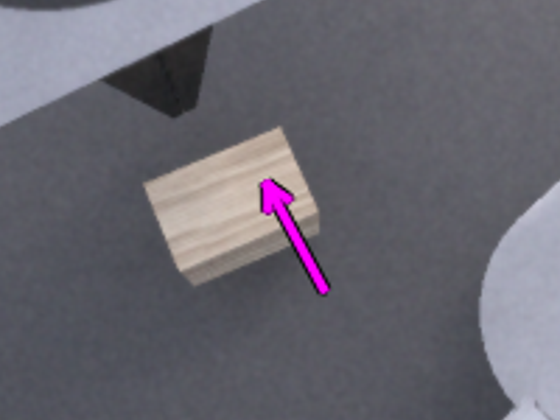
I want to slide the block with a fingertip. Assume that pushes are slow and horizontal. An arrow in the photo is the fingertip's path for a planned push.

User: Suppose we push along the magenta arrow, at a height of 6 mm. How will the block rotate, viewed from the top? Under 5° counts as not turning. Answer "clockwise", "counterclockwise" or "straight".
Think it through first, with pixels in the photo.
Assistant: The push goes from [323, 289] to [267, 184].
In the photo, it goes mostly up.
The center of mass is at [236, 209]. Projected to the push's height, it's at [238, 216].
The push's line passes right of the center of mass.
Pushing up, right of the center of mass, turns it counterclockwise.
Answer: counterclockwise
